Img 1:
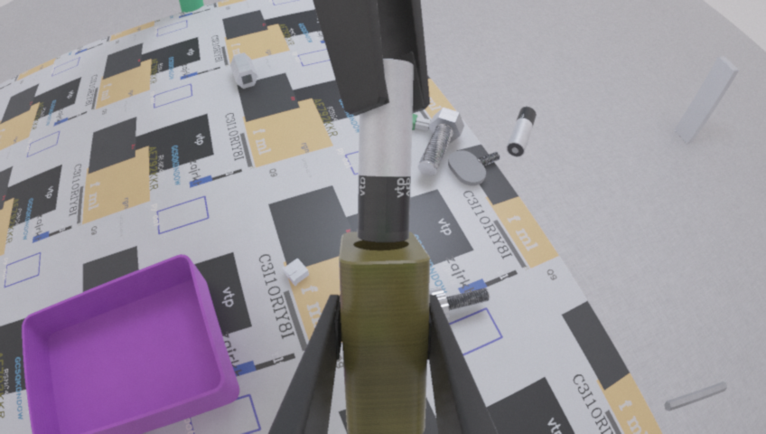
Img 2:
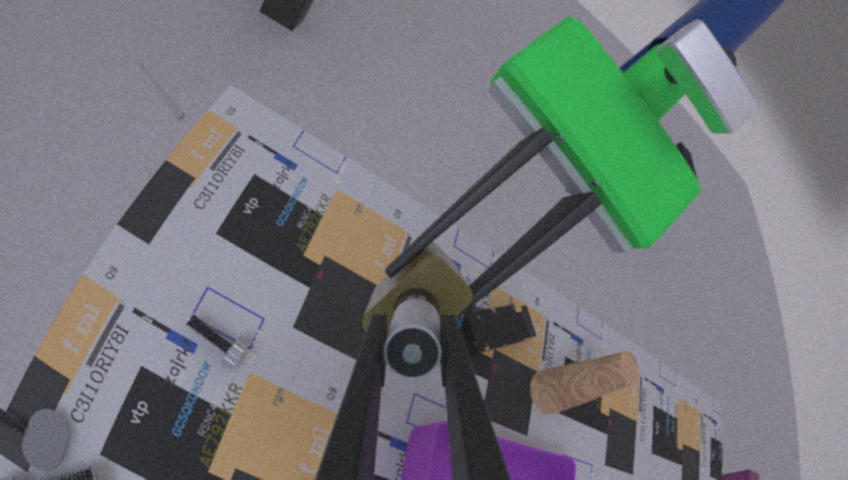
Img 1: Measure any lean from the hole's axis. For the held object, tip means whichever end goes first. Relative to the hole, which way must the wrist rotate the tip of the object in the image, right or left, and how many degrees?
Right, 2 degrees
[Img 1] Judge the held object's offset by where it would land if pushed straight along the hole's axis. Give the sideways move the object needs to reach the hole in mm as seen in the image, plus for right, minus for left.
-0.9 mm
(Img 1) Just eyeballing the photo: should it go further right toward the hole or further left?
It should go further left.
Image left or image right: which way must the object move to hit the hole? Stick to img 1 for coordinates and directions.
Image left
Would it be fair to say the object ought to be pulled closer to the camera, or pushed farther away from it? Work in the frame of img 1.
pushed
